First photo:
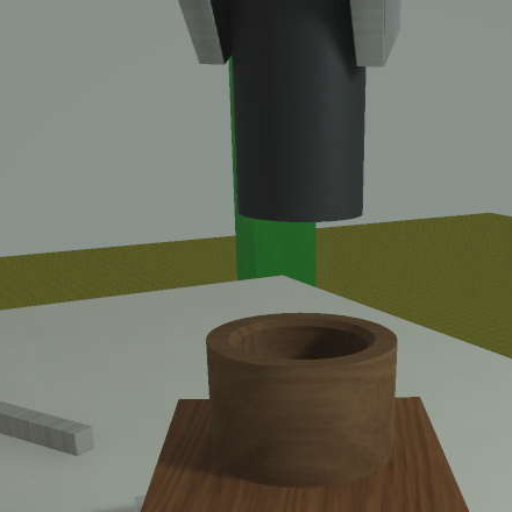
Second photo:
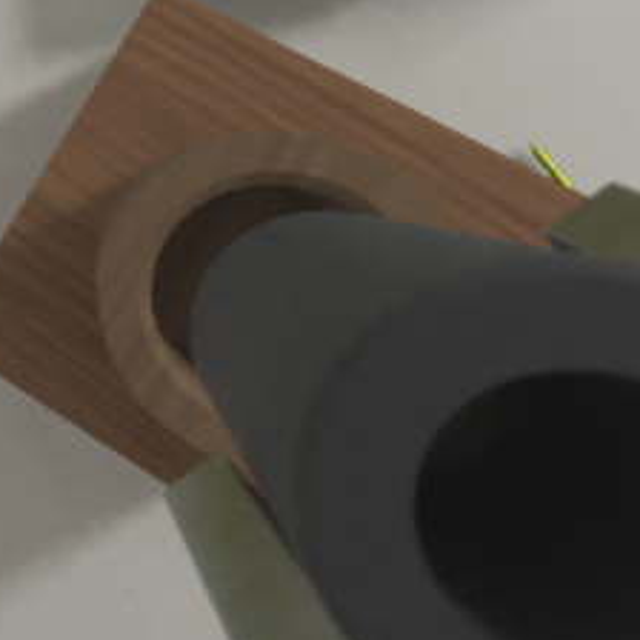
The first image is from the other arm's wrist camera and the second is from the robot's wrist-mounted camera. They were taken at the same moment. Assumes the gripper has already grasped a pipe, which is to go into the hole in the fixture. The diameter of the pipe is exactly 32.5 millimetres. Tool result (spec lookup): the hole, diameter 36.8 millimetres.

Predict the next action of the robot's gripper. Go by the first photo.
It's lined up and straight, so guide it straight in.
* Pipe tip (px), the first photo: (300, 212)
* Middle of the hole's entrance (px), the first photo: (302, 337)
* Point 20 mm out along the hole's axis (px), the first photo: (301, 265)
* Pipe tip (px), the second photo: (331, 340)
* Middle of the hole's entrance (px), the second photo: (278, 301)
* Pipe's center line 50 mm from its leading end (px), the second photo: (476, 443)
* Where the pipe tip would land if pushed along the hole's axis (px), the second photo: (281, 305)
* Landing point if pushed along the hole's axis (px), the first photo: (301, 337)
